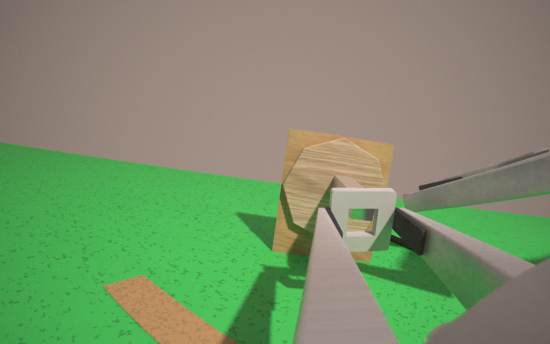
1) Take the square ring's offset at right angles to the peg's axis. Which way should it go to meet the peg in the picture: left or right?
Right
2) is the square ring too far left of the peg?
yes
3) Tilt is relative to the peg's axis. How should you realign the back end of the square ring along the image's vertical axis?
Tilt it up
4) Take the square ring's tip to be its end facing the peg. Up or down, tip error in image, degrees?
Up 6°
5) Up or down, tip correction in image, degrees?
Down 6°
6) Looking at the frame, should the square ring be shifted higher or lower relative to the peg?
Higher
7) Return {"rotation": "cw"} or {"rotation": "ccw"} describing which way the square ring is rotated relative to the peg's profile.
{"rotation": "ccw"}
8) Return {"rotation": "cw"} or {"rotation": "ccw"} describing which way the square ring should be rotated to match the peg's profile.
{"rotation": "cw"}
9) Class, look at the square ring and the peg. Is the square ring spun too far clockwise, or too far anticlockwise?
anticlockwise
